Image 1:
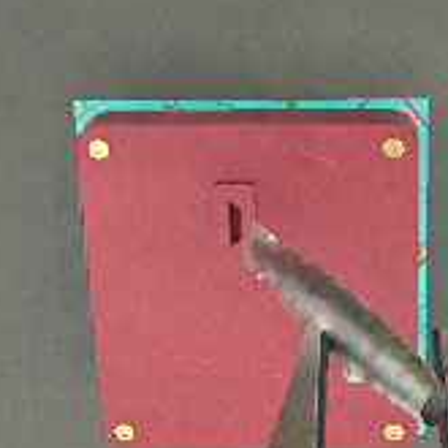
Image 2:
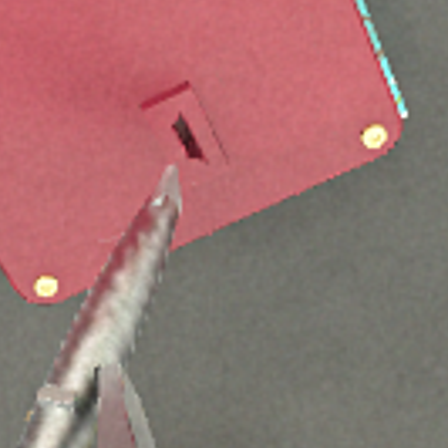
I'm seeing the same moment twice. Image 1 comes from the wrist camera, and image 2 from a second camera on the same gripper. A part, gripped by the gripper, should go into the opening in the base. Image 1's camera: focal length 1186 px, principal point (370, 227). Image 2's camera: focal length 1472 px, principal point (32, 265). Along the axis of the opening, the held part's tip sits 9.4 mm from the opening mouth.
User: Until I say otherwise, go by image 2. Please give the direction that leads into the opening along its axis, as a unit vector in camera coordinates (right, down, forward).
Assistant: [-0.10, -0.59, 0.80]
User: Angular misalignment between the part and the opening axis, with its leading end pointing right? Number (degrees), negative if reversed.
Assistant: +29
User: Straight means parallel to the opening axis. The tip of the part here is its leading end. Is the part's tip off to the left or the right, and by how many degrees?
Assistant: The right, 29°
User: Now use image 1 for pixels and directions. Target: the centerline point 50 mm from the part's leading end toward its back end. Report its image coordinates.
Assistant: (364, 343)
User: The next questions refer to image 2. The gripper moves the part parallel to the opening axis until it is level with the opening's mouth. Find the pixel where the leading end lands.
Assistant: (163, 151)
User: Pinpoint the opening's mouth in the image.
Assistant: (187, 140)
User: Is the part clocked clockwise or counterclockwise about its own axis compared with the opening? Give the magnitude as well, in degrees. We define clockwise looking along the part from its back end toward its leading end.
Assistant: Clockwise, 18°
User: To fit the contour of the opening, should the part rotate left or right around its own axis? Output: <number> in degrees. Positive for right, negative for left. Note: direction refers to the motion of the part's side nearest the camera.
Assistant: -18
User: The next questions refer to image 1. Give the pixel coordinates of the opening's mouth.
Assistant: (235, 224)
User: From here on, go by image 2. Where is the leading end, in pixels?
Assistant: (174, 183)
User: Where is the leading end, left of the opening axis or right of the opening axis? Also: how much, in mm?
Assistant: Left, 4.2 mm
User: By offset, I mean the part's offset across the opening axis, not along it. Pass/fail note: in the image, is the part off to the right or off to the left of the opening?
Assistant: Off to the left
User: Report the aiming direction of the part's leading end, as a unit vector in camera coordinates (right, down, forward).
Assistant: [0.36, -0.68, 0.64]
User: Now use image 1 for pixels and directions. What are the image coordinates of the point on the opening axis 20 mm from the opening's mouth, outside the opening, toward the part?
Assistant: (222, 259)
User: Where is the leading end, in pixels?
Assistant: (250, 239)
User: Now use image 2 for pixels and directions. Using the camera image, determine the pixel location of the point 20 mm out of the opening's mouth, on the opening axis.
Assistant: (212, 209)
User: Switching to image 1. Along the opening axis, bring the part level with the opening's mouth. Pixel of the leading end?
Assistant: (255, 224)
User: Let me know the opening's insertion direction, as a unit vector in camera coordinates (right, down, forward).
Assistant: [0.01, -0.34, 0.94]
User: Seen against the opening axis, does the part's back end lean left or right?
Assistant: Right
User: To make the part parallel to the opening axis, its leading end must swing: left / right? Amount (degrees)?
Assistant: Right, 28°
